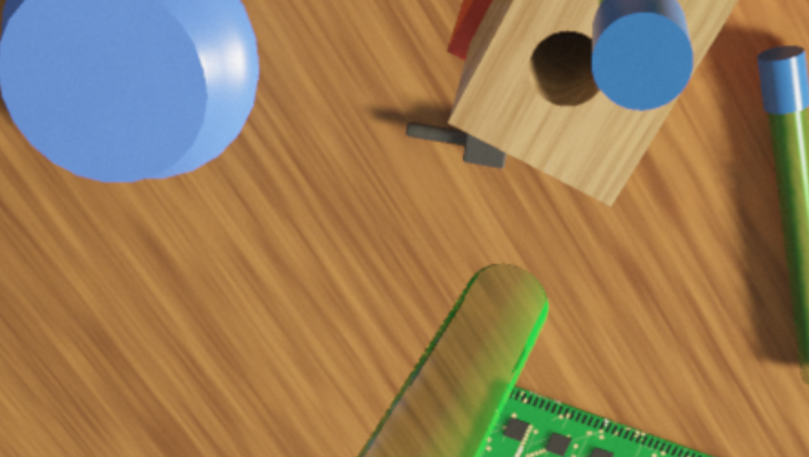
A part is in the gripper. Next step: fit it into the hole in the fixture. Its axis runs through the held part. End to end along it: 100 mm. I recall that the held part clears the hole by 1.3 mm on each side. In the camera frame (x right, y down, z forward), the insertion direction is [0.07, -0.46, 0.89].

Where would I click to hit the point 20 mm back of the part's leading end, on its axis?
(464,376)
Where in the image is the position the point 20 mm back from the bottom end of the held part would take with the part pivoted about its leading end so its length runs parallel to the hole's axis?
(497,383)
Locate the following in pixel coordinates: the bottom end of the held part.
(507,299)
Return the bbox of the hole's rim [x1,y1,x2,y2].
[528, 30, 607, 106]
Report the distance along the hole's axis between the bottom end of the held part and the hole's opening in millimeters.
73.3 mm
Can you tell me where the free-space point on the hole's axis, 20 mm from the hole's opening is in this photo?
(565,108)
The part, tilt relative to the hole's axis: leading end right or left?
Right
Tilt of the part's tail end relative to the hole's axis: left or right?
Left
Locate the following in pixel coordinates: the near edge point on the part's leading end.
(510,264)
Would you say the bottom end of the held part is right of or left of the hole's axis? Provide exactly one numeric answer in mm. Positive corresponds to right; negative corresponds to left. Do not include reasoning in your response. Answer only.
-5.6
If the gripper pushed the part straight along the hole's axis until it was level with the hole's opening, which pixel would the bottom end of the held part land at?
(531,103)
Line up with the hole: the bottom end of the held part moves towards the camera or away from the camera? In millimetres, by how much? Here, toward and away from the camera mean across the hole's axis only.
6.3 mm towards
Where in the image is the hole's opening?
(567,69)
